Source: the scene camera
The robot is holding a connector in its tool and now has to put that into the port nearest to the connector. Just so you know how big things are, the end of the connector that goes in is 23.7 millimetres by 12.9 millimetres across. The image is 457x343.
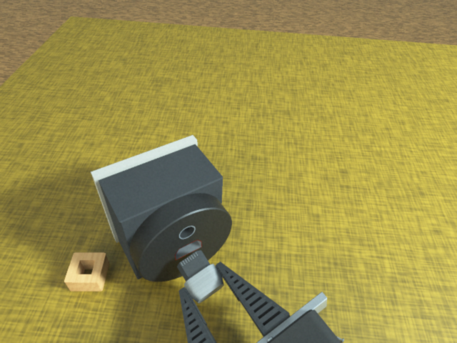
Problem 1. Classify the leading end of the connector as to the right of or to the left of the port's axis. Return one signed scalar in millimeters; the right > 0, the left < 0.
-3.7
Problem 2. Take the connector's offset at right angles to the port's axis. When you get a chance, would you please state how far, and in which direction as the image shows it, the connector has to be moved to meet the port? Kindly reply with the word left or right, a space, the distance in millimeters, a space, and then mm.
right 3.7 mm
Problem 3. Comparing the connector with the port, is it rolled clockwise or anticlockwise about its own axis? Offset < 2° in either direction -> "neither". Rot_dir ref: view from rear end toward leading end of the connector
anticlockwise
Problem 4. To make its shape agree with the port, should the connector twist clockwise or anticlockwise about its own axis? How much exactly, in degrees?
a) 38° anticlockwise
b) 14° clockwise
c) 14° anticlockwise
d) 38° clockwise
b
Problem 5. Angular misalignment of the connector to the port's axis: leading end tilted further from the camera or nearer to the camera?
nearer
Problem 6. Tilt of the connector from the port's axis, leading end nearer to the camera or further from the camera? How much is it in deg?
nearer, 11°
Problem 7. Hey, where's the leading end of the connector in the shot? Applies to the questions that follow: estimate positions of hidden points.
(189, 258)
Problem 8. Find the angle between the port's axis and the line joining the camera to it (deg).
61°
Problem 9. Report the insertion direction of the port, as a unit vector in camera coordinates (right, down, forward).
[-0.54, -0.62, 0.57]
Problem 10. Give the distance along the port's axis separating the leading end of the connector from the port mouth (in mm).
8.4 mm
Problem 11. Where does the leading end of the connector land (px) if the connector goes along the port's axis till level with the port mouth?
(184, 250)
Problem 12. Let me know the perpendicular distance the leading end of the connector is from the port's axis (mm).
3.8 mm
